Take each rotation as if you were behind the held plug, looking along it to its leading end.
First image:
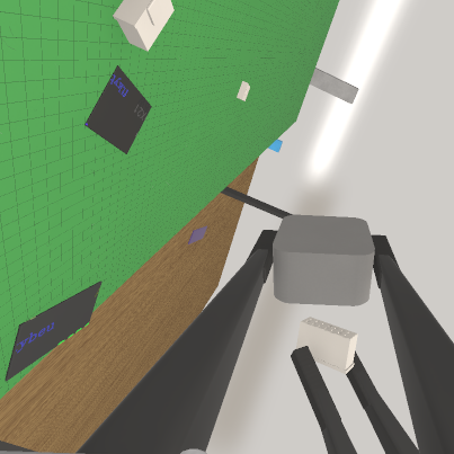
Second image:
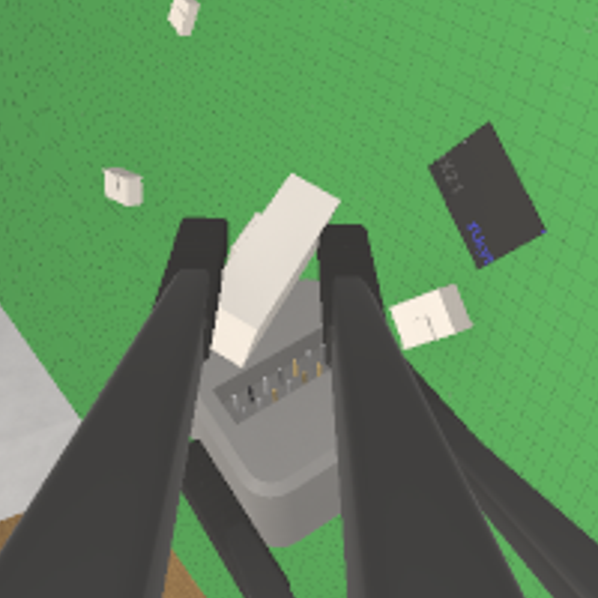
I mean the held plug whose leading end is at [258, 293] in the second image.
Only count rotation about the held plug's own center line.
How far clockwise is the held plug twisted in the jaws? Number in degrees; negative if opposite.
27
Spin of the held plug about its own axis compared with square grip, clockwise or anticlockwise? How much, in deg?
Clockwise, 27 degrees
